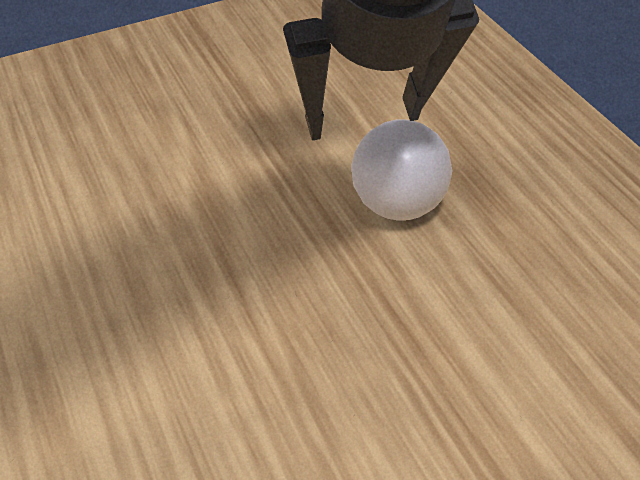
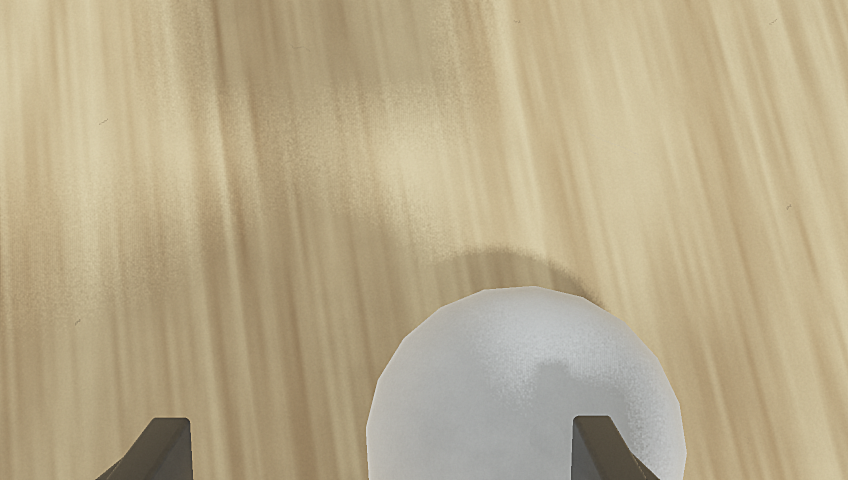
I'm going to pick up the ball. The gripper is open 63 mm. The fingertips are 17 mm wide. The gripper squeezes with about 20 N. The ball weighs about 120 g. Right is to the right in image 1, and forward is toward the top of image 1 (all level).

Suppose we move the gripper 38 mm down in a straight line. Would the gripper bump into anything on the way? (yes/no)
yes
